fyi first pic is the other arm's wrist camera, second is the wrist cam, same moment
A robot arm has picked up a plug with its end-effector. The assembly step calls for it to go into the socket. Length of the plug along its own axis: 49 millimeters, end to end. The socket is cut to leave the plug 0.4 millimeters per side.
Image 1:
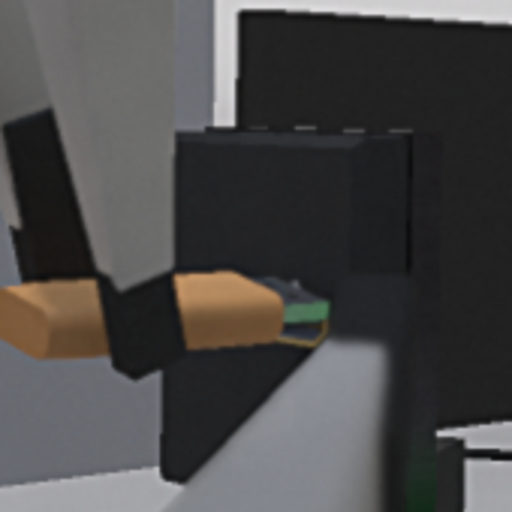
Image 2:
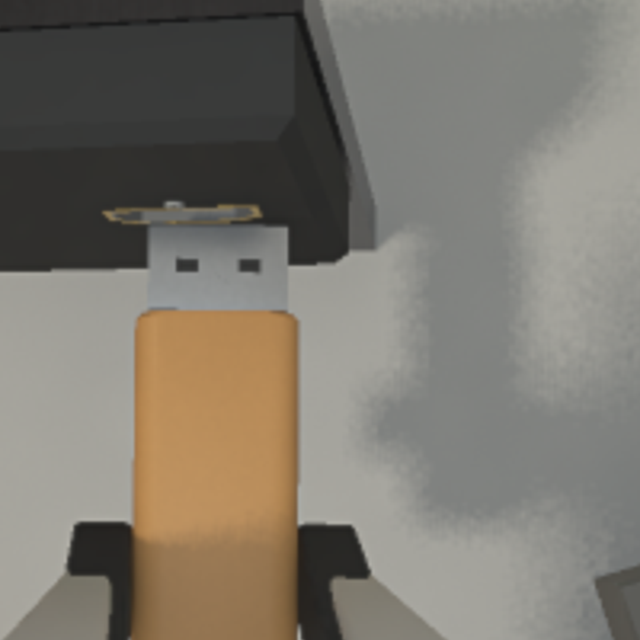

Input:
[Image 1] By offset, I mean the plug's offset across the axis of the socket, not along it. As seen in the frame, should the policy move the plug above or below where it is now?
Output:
Below
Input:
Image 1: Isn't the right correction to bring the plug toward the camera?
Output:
No
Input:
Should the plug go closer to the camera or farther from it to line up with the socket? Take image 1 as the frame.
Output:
Farther
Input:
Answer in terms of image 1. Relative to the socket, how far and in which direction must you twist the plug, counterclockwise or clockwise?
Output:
Twist it 11.4° counterclockwise.
